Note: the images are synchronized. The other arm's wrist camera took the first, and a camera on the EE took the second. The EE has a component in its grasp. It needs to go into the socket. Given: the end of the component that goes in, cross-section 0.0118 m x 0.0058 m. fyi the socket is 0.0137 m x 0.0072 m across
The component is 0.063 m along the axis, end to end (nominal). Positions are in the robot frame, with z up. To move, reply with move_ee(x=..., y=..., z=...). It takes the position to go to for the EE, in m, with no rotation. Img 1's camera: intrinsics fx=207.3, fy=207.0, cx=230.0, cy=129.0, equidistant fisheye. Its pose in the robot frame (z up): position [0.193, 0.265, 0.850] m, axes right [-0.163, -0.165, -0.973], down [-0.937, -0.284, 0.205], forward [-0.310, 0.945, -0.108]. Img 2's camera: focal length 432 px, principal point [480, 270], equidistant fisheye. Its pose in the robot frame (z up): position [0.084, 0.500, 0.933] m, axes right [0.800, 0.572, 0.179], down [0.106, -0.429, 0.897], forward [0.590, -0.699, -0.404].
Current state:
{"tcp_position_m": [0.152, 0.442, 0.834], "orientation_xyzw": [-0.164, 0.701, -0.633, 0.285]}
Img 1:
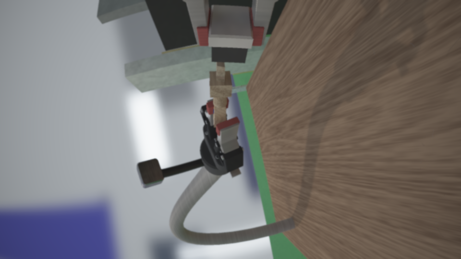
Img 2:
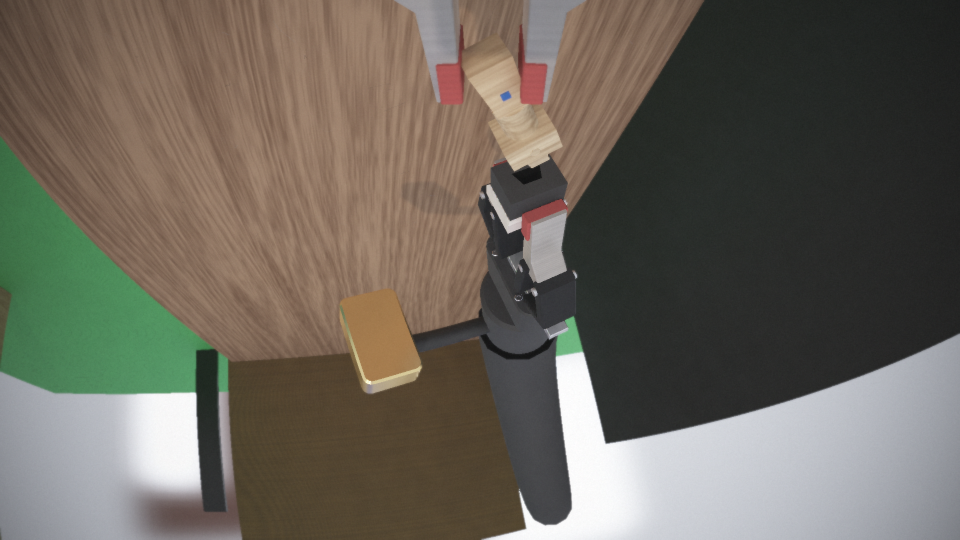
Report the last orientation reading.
[-0.164, 0.701, -0.633, 0.285]
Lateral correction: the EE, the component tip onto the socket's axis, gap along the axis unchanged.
move_ee(x=0.151, y=0.442, z=0.829)
